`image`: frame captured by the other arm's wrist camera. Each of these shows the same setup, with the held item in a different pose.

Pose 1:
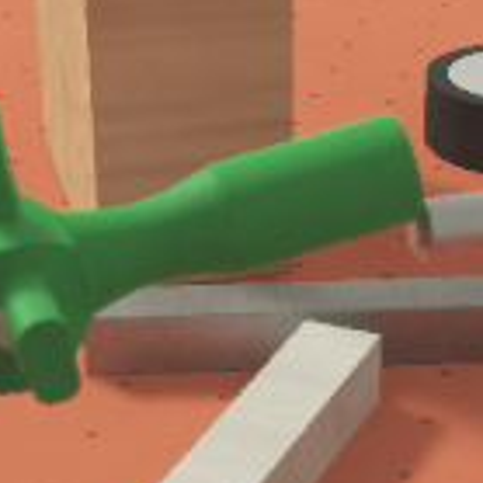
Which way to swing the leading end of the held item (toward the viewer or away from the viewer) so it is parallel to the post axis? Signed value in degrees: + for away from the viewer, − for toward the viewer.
1

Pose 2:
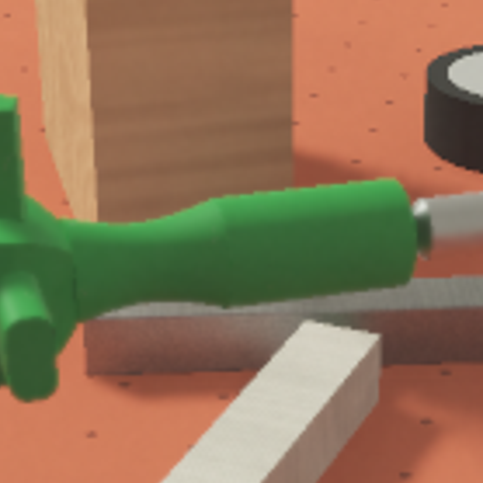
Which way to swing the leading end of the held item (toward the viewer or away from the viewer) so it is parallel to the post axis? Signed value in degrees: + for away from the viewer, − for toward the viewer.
0

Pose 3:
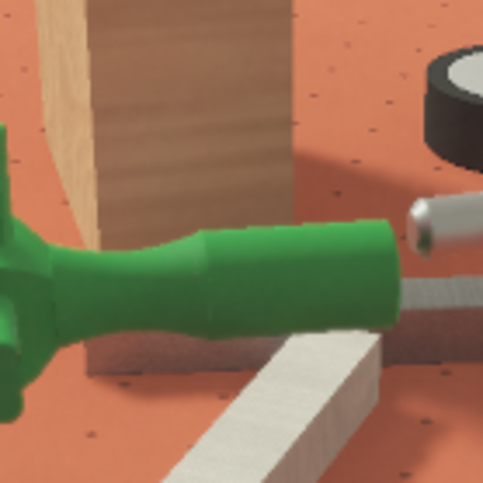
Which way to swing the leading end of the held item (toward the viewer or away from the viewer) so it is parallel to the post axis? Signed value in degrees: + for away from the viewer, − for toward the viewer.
5

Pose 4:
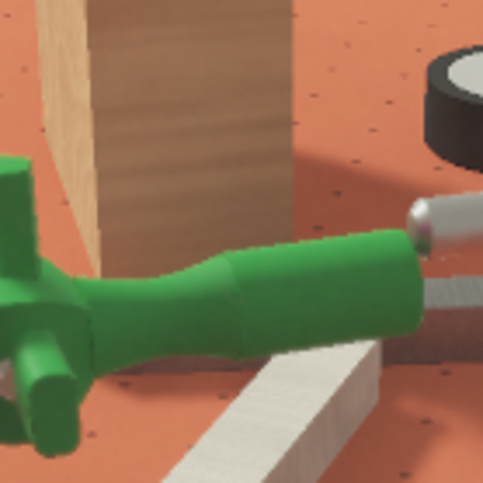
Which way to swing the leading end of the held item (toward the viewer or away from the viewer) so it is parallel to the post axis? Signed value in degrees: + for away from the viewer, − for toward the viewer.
-2

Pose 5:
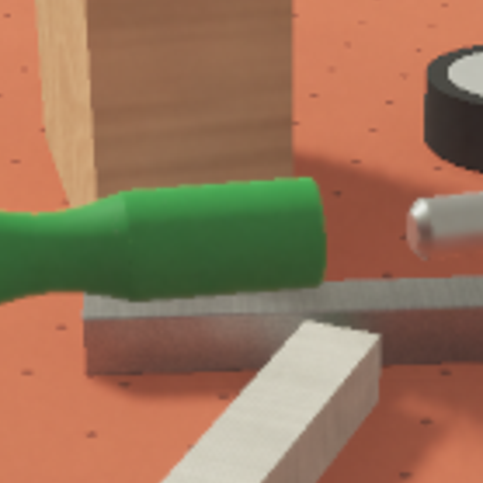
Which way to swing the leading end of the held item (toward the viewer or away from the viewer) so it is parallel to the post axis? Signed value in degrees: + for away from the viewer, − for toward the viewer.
5

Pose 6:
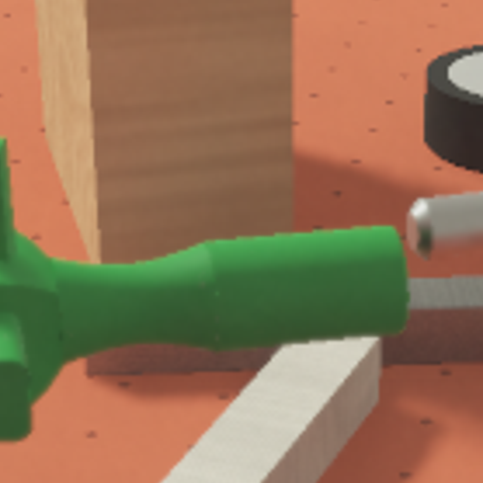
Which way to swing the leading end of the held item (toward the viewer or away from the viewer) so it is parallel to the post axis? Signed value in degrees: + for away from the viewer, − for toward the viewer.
4
